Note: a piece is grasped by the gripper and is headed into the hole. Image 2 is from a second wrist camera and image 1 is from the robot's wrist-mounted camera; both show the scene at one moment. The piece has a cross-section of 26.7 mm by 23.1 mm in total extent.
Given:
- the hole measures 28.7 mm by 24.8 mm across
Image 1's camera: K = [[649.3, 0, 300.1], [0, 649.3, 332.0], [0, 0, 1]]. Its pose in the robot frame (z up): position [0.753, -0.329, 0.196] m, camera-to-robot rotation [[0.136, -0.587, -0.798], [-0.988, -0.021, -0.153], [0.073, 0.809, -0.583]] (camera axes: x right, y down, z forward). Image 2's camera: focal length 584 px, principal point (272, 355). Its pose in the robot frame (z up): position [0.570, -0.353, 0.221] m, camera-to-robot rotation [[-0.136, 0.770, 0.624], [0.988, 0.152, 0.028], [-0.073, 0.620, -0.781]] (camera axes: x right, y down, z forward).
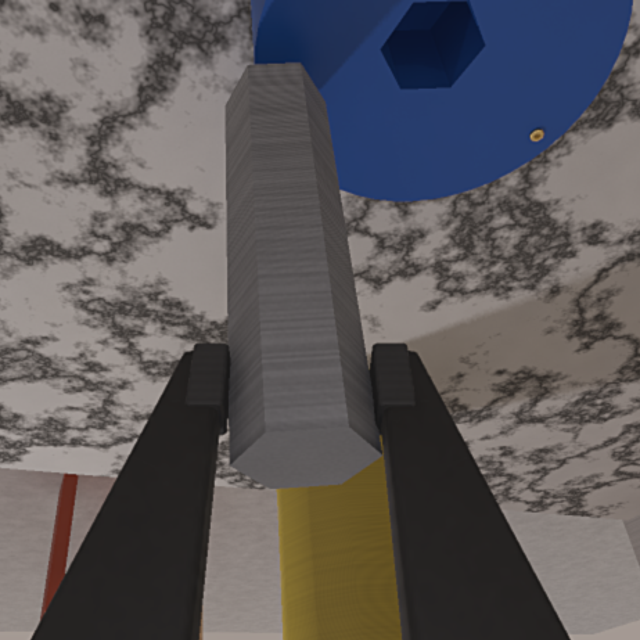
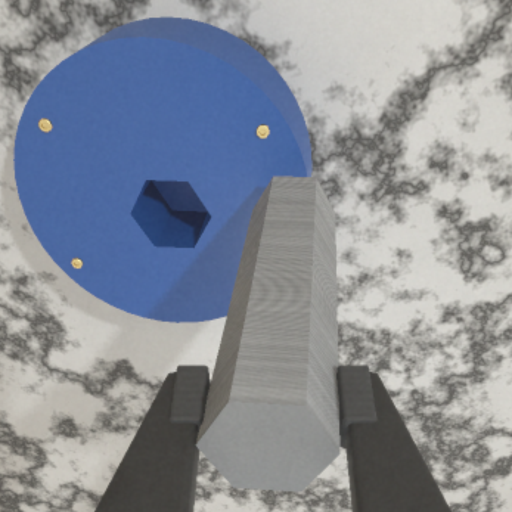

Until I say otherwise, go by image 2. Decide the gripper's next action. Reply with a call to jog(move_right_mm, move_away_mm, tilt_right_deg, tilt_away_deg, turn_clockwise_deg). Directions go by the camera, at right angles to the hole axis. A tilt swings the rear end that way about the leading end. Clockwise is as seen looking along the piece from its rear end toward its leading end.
jog(-38.5, 20.8, 0, 0, 0)
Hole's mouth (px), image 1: (433, 47)
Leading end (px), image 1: (275, 103)
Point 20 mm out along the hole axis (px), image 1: (448, 91)
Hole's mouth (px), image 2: (170, 215)
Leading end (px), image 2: (293, 211)
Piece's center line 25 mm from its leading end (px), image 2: (289, 249)
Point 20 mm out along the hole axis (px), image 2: (157, 242)
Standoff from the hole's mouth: 10.8 mm
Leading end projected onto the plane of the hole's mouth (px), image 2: (295, 198)
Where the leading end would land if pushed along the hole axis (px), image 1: (273, 80)
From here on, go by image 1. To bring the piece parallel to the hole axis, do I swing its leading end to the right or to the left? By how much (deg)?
0°
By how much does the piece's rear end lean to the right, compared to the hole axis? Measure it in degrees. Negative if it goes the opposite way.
0
